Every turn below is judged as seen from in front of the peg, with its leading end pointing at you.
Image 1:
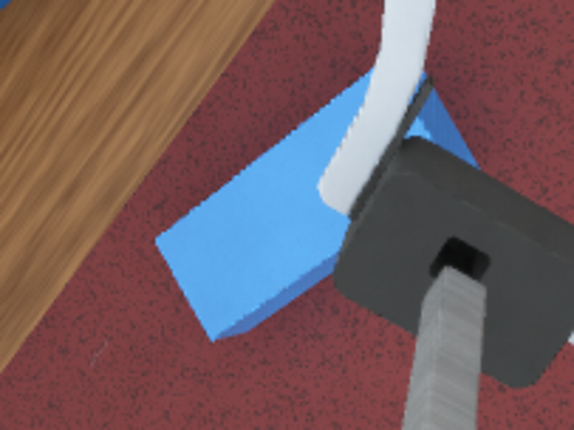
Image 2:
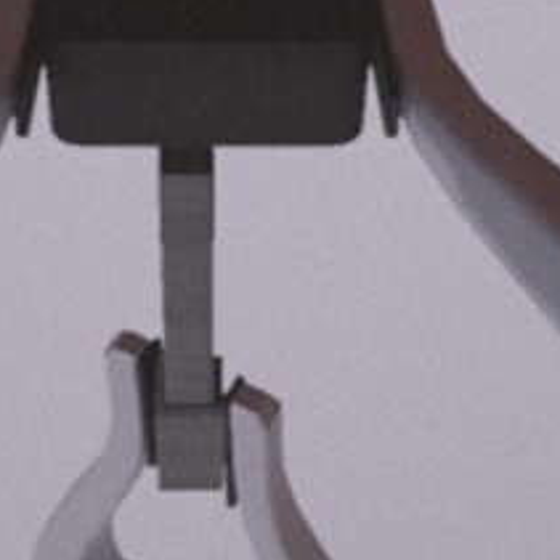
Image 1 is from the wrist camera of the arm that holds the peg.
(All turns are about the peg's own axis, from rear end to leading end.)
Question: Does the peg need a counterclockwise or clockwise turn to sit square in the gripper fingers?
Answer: clockwise
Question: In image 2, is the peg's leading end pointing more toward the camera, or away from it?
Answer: toward
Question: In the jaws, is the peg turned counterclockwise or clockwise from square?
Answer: counterclockwise
